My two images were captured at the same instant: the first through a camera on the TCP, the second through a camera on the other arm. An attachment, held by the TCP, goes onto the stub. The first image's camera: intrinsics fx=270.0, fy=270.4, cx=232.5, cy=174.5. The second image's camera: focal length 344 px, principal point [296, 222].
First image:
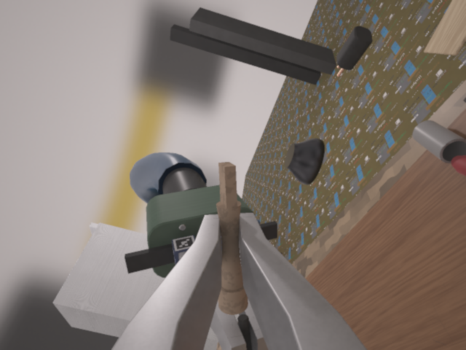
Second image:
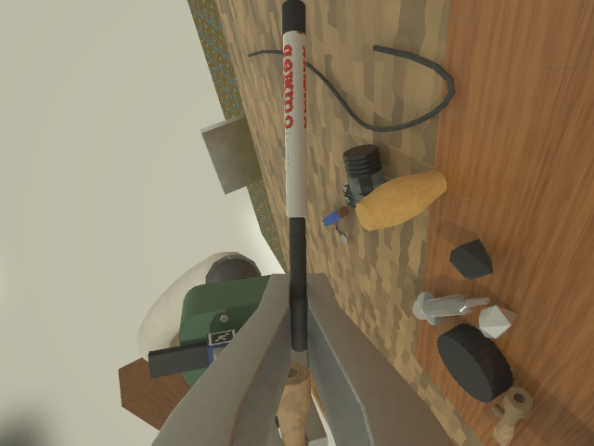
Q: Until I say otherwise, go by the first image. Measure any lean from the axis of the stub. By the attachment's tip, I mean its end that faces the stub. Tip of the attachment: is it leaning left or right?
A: Left.

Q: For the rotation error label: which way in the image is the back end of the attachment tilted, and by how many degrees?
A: Right, 3°

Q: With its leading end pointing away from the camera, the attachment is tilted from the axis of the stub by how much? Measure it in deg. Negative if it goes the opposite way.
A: 3

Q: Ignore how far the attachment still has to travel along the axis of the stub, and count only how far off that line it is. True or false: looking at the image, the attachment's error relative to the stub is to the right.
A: False
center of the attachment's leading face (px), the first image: [233, 304]
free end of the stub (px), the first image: [243, 317]
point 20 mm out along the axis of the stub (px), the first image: [239, 280]
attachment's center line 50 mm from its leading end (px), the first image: [228, 208]
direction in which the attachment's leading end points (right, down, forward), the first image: [0.04, 0.97, 0.24]
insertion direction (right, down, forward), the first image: [0.10, 0.98, 0.19]
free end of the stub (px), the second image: [299, 349]
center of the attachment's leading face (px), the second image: [288, 372]
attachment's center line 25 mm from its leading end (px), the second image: [293, 437]
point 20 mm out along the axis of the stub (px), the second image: [300, 404]
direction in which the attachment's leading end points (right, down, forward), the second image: [-0.07, -0.99, -0.14]
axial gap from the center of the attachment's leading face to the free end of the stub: 8 mm
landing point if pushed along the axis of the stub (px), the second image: [288, 350]
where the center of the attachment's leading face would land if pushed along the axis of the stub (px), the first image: [234, 318]

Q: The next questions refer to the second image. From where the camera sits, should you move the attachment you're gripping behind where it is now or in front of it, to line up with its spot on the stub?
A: Behind

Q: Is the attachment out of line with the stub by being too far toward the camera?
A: Yes
